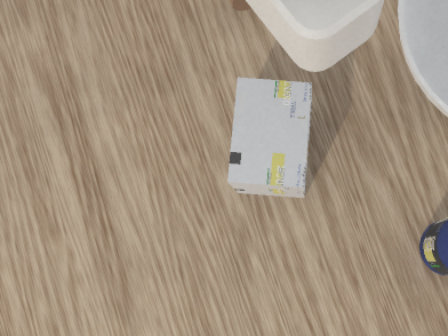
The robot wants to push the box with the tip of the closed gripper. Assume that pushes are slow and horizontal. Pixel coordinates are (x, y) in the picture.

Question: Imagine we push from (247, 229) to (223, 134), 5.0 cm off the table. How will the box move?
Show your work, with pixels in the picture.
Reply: In the picture, it goes mostly up.
The center of mass is at (272, 141). Projected to the push's height, it's at (271, 134).
The push's line passes left of the center of mass.
Pushing up, left of the center of mass, turns it clockwise.
Answer: It slides, and turns clockwise by about 40° (seen from above).
